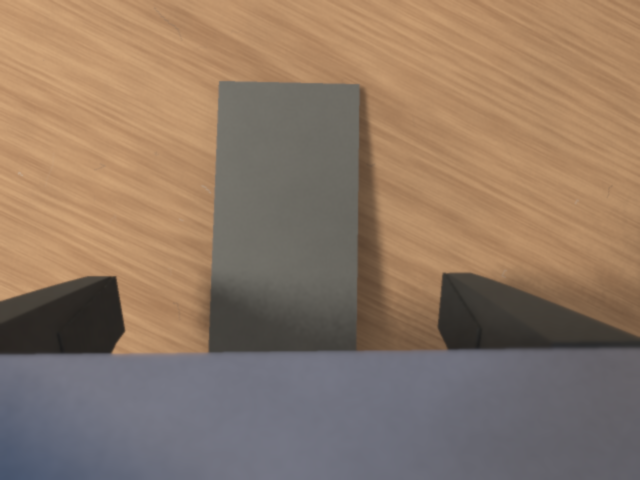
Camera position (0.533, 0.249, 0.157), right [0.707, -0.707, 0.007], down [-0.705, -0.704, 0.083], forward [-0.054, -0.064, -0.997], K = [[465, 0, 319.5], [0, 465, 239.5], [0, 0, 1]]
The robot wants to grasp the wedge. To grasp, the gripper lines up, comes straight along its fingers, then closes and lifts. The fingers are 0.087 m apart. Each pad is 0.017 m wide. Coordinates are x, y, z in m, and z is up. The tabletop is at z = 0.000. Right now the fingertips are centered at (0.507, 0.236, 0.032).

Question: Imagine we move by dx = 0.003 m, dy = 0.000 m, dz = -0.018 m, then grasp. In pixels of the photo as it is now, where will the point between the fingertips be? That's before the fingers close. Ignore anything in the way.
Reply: (292, 282)

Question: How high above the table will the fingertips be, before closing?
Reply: 0.014 m

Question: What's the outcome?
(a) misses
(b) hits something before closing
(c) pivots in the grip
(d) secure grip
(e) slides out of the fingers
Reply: d

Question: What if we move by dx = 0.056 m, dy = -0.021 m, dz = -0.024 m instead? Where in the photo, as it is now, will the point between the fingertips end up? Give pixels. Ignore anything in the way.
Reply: (455, 211)

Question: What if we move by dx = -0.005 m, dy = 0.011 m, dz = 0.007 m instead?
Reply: (235, 293)
